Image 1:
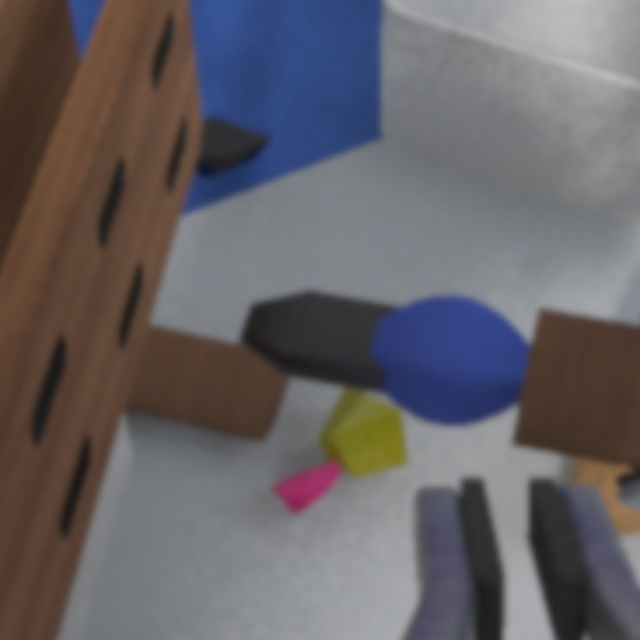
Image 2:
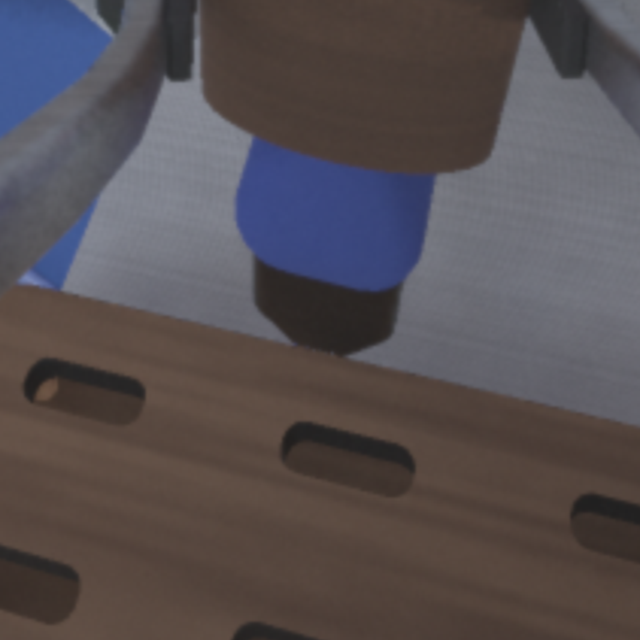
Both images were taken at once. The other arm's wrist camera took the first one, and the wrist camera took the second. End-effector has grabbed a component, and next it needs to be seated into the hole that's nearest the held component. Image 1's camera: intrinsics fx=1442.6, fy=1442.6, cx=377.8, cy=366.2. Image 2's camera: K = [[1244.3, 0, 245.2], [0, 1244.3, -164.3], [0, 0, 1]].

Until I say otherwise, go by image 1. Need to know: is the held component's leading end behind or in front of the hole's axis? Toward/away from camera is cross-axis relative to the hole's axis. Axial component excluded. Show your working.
Image 1: tip at (246, 323), hole at (131, 305)
Image 2: tip at (321, 338), hole at (346, 458)
Let g be the gap along the axis, d the offset away from image 1's camera, and s the offset downward in image 1
s ≈ 1.1 mm
In image 1 it looks 19.7 mm out along the axis: 0.97 g + 0.24 d = 19.7
In image 2 it looks 13.5 mm out along the axis: 0.36 g + 0.87 d + 0.34 s = 13.5
Solving: g = 18.5 mm, d = 7.4 mm
=> behind
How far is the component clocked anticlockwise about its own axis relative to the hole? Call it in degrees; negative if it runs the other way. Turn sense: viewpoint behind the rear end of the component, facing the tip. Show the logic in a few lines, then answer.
Across its tip, its midline runs from (240, 341) to (253, 305)
Matched to the hole, that would run from (240, 341) to (253, 306)
So it's rolled about 1° anticlockwise
=> 1
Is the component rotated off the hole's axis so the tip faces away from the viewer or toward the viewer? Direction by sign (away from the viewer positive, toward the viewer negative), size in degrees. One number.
4
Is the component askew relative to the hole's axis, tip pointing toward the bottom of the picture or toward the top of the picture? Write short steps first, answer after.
Tip at (246, 323)
50 mm back along its center line: (533, 375)
If it were straight, that would be at (536, 351)
The difference has a component of 24.0 px toward the bottom of the picture
At about 5.92 px/mm, that's 24.0 / 5.92 = 4.1 mm
Its rear end leans asin(4.1 / 50) = 5° that way, so its tip points toward the top of the picture
=> up
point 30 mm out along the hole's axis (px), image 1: (308, 322)
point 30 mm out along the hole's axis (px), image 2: (335, 352)
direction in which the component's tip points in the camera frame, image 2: [0.00, 0.72, 0.69]
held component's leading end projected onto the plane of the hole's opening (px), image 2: (329, 403)
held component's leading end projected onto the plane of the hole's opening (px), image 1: (141, 313)
